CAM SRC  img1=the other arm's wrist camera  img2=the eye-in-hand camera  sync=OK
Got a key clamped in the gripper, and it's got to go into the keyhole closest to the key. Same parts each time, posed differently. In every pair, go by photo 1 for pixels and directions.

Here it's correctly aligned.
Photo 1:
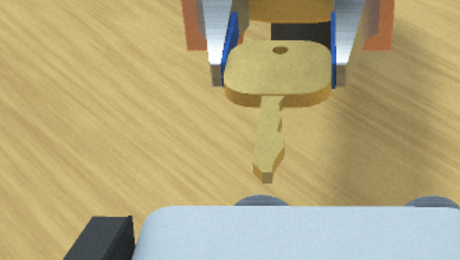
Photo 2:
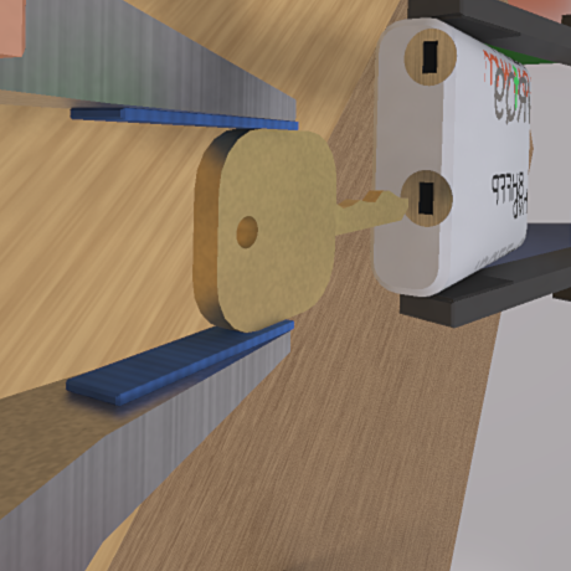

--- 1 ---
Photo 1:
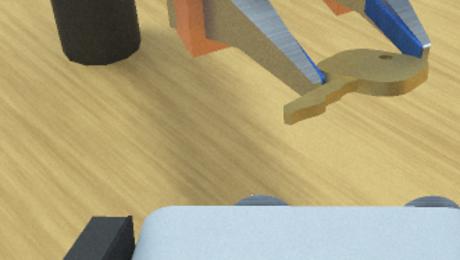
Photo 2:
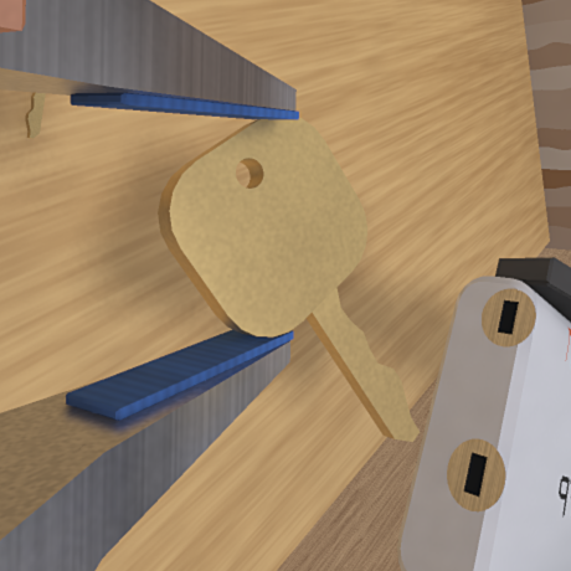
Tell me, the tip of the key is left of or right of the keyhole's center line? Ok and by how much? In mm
3.0 mm right
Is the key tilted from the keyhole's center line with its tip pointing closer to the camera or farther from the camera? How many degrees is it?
10 degrees closer
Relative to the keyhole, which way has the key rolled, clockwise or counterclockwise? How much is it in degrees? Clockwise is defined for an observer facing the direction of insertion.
3 degrees clockwise
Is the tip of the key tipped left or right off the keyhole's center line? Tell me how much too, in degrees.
32 degrees left
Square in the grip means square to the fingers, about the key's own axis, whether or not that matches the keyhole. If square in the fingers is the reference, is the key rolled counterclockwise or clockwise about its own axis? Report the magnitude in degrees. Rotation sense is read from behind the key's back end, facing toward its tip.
18 degrees counterclockwise
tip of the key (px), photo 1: (287, 118)
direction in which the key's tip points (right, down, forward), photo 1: [-0.52, 0.31, -0.80]

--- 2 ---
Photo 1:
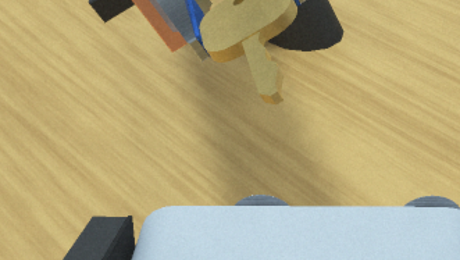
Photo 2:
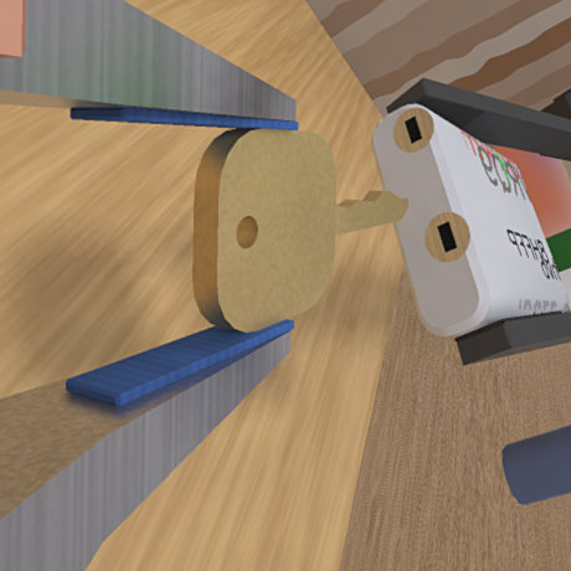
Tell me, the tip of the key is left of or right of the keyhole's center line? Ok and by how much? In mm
0.2 mm right
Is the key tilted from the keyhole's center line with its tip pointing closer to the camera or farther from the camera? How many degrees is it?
2 degrees closer
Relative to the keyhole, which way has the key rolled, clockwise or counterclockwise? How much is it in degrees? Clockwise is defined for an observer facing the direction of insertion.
27 degrees clockwise
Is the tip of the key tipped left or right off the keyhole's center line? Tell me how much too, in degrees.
14 degrees right
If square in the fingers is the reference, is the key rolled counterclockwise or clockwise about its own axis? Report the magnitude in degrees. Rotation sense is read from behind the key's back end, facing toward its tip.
0 degrees
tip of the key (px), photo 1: (276, 98)
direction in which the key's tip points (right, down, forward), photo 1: [0.24, 0.54, -0.81]

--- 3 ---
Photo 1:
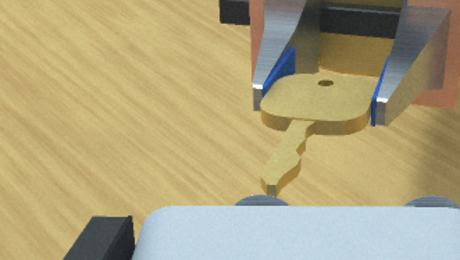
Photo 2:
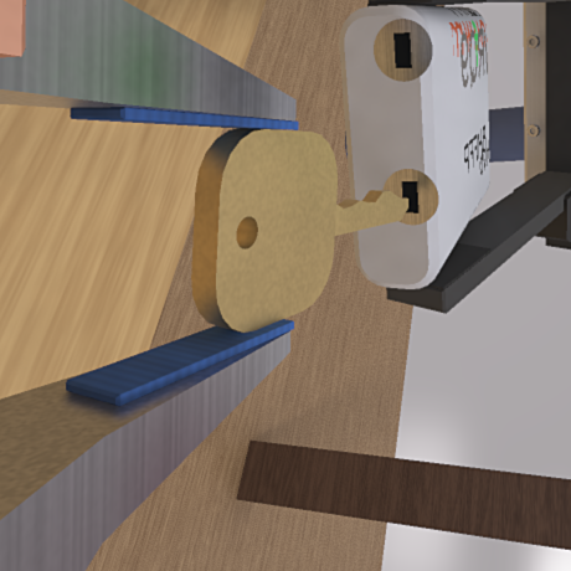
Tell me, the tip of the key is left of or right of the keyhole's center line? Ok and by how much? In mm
1.1 mm right
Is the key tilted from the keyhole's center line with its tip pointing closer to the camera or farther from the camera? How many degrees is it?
7 degrees closer
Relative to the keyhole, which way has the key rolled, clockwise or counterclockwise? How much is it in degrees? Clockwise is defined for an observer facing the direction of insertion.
2 degrees clockwise
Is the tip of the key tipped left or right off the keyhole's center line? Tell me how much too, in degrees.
13 degrees left
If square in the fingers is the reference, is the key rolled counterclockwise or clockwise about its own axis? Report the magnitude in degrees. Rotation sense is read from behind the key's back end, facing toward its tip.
2 degrees clockwise
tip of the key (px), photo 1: (271, 190)
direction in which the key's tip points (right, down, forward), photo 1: [-0.23, 0.43, -0.87]

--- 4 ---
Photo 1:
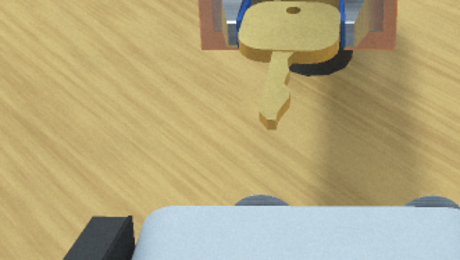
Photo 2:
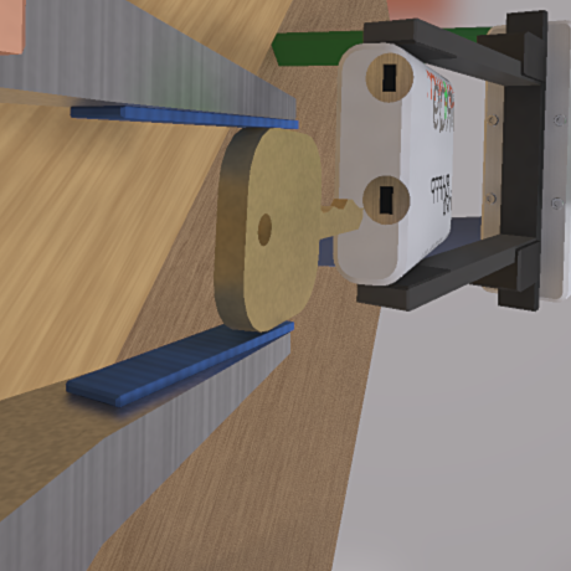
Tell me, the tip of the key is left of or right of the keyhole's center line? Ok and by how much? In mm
0.3 mm left
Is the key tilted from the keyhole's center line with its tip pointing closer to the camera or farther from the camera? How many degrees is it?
3 degrees farther
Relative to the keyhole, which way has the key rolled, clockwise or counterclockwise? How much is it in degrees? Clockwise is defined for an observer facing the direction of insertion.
0 degrees
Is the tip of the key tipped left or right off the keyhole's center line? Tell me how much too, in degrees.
3 degrees left
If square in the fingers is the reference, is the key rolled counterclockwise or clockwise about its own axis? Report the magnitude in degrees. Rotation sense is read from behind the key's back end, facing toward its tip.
0 degrees
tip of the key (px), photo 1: (271, 124)
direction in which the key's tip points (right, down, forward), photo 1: [-0.07, 0.60, -0.80]
